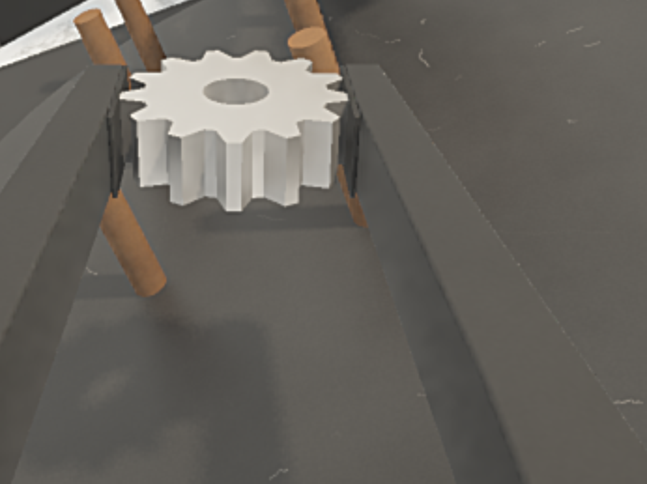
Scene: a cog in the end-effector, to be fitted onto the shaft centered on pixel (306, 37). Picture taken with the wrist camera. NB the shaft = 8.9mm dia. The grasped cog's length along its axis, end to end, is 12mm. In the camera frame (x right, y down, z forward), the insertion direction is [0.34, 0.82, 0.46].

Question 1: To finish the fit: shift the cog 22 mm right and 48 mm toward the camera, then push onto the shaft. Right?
Not yet. That move goes the wrong way. Tilt the cog's top 20° left and 4° toward the camera, pivoting on its leading end. Move the cog 22 mm right and 48 mm away from the camera. Then slide it straight on.

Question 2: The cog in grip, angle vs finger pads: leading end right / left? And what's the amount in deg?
0°
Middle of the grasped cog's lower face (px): [235, 153]
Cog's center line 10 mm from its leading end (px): [235, 102]
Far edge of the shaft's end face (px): [302, 29]
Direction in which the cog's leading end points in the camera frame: [0.00, 0.92, 0.39]
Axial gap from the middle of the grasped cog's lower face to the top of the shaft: 7 mm
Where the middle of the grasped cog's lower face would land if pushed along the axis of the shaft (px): [249, 184]
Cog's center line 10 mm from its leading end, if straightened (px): [216, 108]
